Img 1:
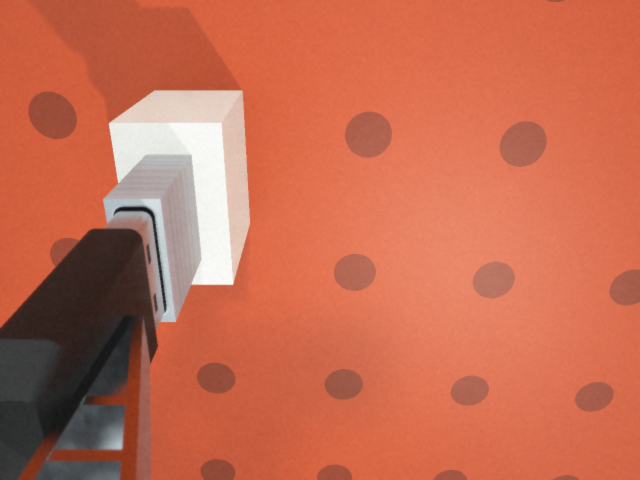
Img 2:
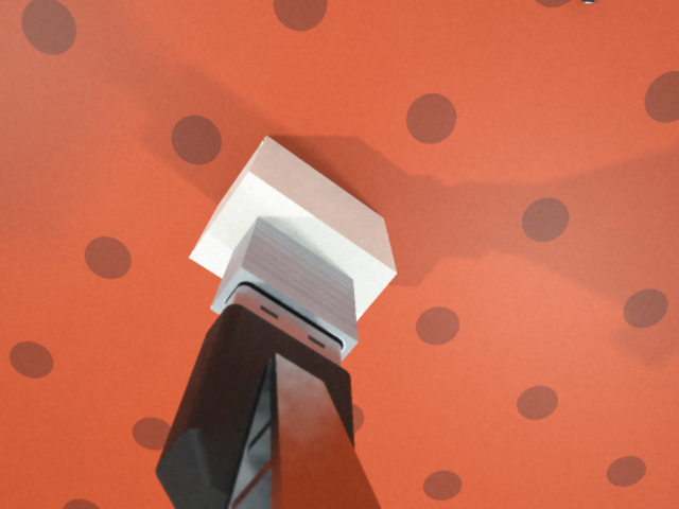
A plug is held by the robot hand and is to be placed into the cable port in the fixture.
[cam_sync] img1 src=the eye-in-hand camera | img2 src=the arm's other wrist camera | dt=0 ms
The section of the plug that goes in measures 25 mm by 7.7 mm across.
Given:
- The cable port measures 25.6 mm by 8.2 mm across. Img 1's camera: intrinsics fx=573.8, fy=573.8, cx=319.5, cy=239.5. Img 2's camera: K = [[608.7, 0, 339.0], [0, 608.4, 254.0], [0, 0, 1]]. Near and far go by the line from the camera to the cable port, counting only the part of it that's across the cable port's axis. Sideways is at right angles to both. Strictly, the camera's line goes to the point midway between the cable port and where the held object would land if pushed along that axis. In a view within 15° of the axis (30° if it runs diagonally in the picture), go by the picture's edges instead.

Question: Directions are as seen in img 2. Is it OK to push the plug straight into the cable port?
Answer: Yes. It's lined up and straight, so guide it straight in.
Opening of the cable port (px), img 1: (141, 263)
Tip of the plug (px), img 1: (140, 267)
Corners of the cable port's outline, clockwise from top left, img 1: (112, 206), (153, 206), (167, 315), (130, 315)
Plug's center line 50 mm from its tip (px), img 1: (27, 448)
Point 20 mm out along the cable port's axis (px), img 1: (109, 315)
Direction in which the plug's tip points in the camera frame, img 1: [0.00, -0.42, 0.91]
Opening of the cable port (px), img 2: (285, 325)
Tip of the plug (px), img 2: (283, 328)
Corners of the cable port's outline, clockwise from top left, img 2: (243, 277), (347, 343), (324, 371), (220, 307)
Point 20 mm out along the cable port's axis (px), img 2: (277, 382)
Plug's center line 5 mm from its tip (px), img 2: (281, 341)
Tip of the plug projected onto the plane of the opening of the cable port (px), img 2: (284, 325)
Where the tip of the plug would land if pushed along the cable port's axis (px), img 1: (141, 264)
